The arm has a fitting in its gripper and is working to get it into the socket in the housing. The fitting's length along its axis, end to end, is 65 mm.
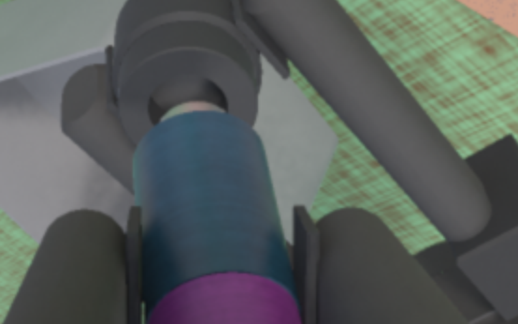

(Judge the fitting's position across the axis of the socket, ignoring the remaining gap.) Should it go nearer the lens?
No

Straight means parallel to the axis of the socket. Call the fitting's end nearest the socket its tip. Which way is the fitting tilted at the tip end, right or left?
Left

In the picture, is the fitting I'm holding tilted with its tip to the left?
Yes

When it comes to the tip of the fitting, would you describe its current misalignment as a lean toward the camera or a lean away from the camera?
Toward

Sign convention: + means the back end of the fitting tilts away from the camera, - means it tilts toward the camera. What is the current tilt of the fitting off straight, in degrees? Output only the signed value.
+3
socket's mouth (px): (188, 108)
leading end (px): (194, 131)
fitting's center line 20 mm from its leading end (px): (206, 208)
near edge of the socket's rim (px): (186, 74)
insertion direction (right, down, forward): [-0.03, -0.58, 0.82]
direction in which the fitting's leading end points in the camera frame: [-0.10, -0.62, 0.78]
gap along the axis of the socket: 13.9 mm
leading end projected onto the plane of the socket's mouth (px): (193, 88)
